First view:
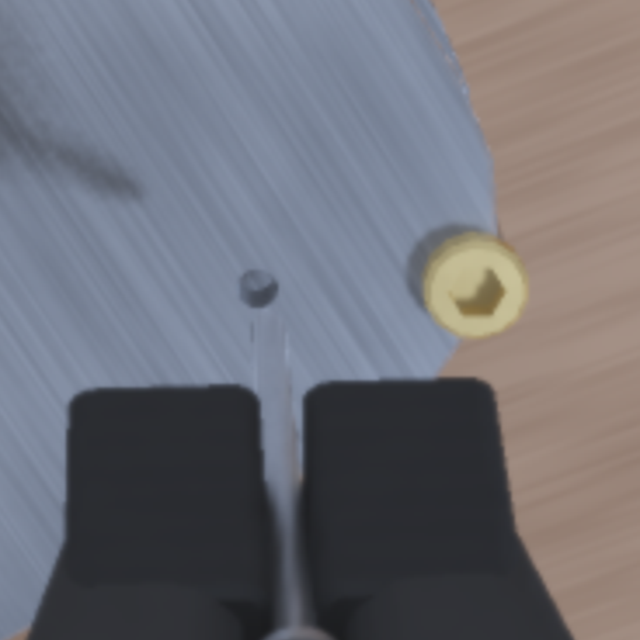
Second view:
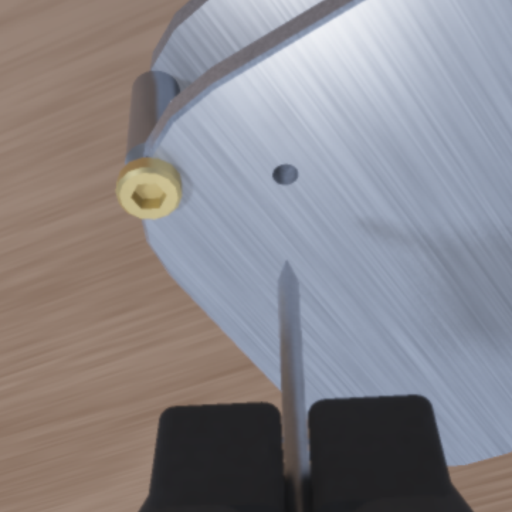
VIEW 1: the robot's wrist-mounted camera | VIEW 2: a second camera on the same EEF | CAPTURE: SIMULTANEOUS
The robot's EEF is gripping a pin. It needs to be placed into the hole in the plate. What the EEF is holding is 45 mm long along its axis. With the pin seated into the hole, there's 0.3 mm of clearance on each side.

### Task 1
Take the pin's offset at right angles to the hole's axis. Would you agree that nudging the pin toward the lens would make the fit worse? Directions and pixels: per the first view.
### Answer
Yes
